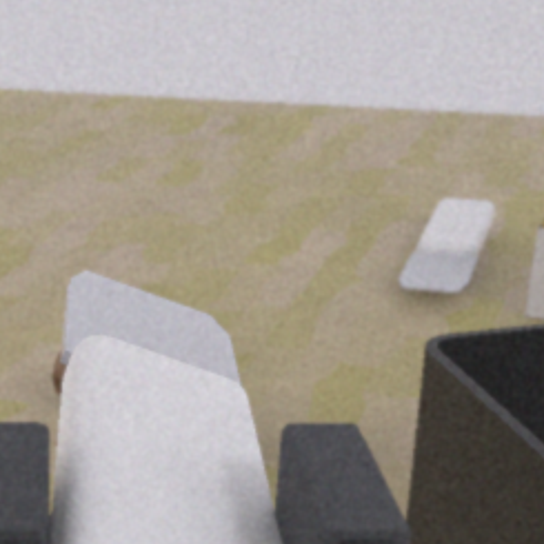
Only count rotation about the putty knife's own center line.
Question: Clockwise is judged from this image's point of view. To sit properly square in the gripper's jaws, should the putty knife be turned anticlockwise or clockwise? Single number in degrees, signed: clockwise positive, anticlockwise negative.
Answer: -20

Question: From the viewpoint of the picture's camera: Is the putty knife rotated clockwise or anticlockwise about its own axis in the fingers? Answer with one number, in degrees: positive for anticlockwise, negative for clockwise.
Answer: -20

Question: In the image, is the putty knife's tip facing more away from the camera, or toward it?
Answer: Away

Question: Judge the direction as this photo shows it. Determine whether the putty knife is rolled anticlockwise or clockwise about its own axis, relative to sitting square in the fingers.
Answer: Clockwise

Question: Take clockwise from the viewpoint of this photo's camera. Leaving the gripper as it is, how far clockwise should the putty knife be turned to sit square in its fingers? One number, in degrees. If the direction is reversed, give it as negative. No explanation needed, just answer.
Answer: -20
